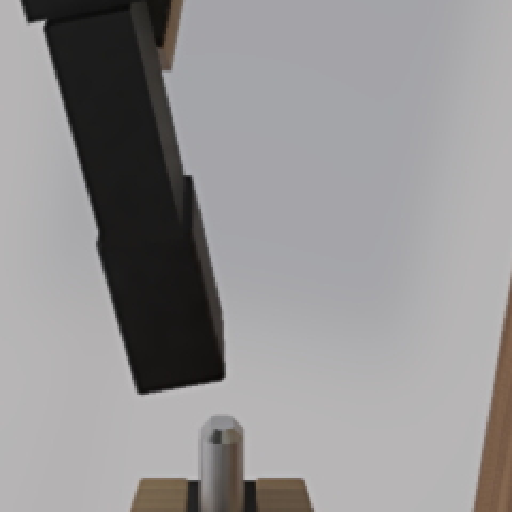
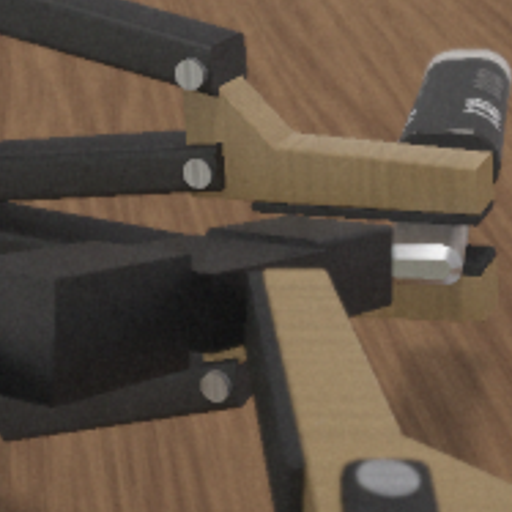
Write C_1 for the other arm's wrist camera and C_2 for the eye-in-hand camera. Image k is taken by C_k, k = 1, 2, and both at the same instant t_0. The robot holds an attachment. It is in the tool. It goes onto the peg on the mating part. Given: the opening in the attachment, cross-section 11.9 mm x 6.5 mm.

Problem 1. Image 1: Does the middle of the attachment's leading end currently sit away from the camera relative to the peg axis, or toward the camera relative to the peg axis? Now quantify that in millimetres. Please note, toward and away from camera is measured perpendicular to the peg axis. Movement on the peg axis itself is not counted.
toward, 8.9 mm

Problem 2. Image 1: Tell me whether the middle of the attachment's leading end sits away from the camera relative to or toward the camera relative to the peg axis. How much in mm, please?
toward, 8.9 mm

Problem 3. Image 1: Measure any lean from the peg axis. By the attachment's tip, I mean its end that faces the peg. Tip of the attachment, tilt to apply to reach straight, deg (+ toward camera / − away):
21.5°

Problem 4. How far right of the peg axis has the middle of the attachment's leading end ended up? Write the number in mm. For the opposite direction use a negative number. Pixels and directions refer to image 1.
-4.7

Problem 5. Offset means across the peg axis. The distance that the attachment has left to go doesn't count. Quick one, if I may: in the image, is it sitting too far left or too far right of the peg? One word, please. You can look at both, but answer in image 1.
left

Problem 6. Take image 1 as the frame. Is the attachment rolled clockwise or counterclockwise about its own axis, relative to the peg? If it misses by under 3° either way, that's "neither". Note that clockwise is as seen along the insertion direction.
neither

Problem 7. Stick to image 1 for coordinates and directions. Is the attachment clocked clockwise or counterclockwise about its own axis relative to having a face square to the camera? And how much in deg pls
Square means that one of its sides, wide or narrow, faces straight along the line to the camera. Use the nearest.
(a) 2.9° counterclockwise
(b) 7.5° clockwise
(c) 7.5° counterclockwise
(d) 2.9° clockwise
b

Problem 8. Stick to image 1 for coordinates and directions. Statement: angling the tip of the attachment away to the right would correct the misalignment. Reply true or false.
false

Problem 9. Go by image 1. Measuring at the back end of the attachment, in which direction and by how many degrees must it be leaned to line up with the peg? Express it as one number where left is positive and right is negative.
-11.3°
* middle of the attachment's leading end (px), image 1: [182, 353]
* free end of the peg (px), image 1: [221, 421]
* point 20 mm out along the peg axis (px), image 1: [221, 262]
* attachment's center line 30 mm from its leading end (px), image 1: [121, 106]
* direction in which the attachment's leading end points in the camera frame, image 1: [0.19, 0.86, 0.48]
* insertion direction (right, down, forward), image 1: [0.00, 0.99, 0.13]
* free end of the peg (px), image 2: [419, 268]
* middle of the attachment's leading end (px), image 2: [338, 259]
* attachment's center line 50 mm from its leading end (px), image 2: [87, 314]
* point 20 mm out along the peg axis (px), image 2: [405, 323]
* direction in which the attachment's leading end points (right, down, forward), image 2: [0.64, 0.01, 0.77]
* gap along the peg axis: 10.2 mm
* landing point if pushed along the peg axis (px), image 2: [349, 234]
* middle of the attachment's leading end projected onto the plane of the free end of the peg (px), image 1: [182, 439]

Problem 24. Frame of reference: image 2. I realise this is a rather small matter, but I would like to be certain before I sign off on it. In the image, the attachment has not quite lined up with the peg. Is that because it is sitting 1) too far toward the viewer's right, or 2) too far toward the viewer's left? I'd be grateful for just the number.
2

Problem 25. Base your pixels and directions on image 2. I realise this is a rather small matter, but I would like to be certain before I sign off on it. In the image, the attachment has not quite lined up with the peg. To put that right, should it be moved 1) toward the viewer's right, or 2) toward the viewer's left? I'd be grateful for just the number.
1
